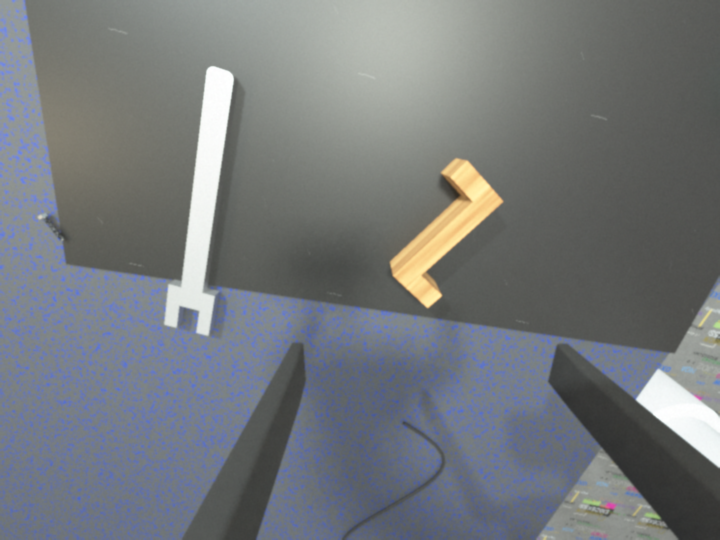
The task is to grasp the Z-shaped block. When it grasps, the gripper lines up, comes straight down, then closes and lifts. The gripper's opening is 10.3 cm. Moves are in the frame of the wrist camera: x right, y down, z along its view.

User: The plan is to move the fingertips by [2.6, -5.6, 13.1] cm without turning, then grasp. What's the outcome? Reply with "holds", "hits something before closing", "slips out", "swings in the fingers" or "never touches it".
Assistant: holds
